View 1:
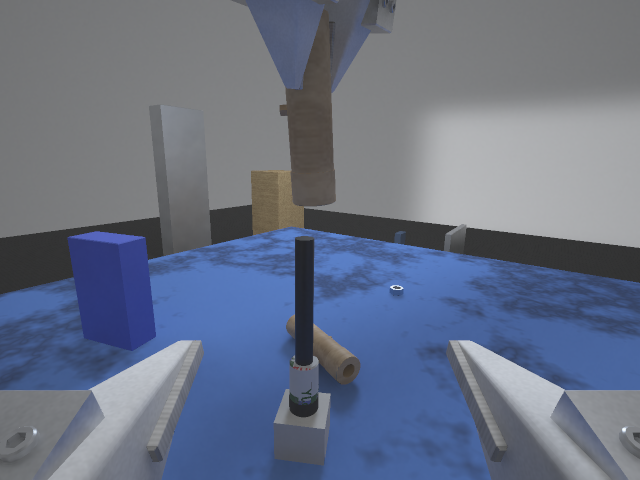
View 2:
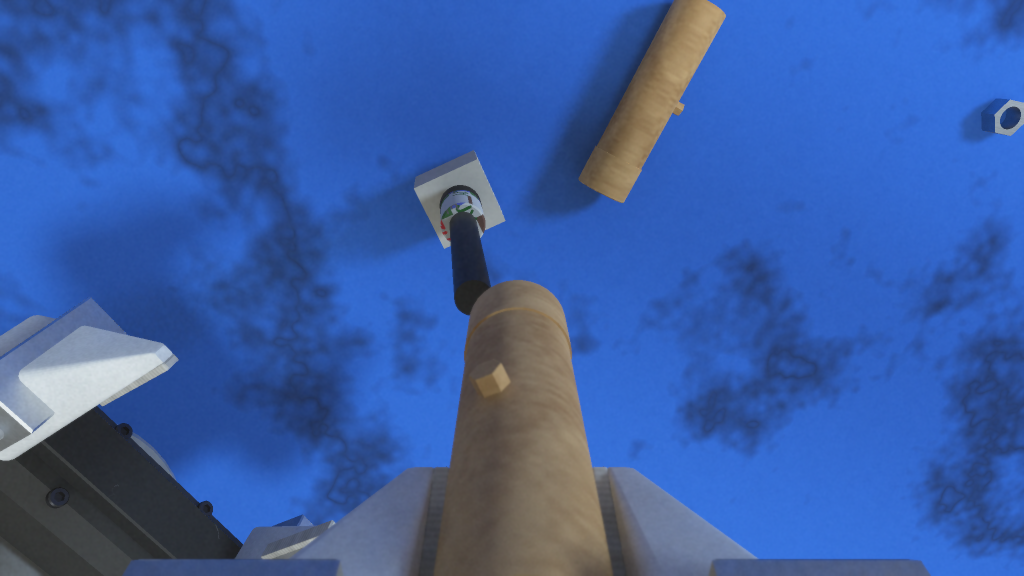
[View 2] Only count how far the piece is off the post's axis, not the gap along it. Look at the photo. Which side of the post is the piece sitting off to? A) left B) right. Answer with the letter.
B
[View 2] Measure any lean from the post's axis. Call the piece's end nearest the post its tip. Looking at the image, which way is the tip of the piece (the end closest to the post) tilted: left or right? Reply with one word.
right
